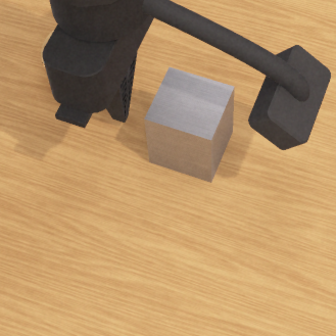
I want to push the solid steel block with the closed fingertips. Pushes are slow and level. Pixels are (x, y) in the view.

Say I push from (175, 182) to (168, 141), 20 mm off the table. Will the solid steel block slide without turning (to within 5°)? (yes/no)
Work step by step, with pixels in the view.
In the view, it goes mostly up.
The center of mass is at (190, 125). Projected to the push's height, it's at (190, 133).
The push's line passes left of the center of mass.
Pushing up, left of the center of mass, turns it clockwise.
Answer: no
